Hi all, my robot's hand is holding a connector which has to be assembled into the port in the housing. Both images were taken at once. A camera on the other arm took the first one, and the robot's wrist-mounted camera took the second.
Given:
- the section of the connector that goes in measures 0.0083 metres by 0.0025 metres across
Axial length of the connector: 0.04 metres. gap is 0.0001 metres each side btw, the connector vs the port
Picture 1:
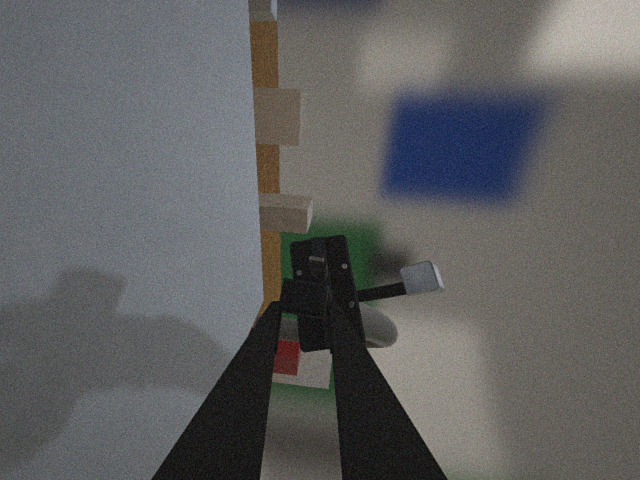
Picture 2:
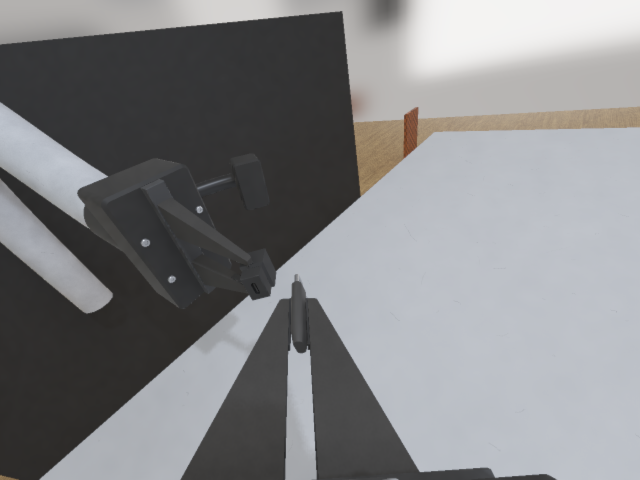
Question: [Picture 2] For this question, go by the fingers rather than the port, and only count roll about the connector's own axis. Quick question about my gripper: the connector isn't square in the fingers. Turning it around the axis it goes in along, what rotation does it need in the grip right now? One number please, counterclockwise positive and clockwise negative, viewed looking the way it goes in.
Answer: -19°
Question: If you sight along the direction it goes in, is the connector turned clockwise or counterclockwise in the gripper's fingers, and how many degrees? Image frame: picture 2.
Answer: Counterclockwise, 19 degrees
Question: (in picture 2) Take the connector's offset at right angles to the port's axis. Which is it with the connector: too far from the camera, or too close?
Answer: Too close to the camera, 10.2 mm.
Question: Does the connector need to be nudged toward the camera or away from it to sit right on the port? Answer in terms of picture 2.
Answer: Away from it
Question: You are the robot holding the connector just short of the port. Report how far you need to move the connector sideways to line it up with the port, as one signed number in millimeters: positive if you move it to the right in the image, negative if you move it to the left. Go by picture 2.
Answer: -22.5 mm
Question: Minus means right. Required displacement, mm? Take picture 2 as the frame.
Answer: 22.5 mm
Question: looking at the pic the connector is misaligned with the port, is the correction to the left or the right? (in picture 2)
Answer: to the left
